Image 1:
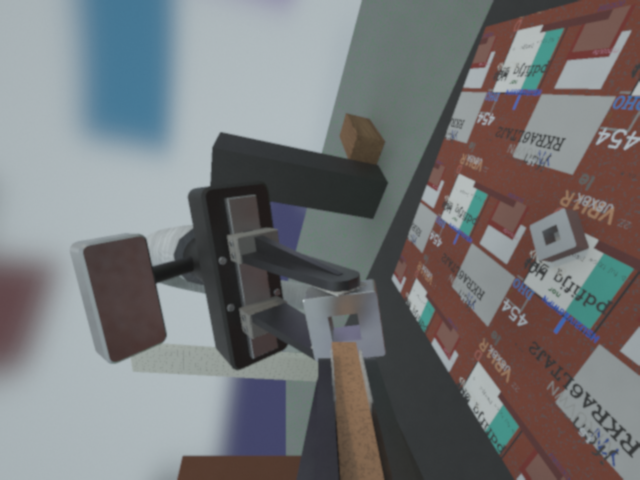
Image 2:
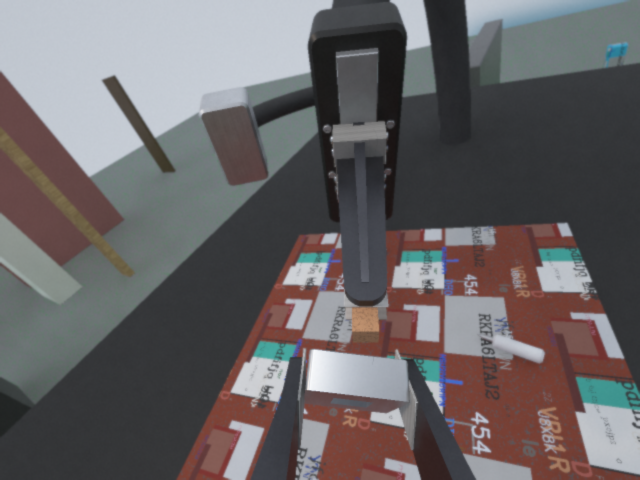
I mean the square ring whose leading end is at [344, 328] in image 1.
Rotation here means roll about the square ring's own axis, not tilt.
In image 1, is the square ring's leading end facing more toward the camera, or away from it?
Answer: Toward

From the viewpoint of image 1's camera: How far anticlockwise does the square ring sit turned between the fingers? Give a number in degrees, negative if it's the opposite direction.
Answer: 3.8

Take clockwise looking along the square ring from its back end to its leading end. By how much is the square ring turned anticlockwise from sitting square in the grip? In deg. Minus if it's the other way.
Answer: -3.8

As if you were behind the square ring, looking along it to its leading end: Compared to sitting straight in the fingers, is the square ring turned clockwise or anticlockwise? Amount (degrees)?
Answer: Clockwise, 3.8°
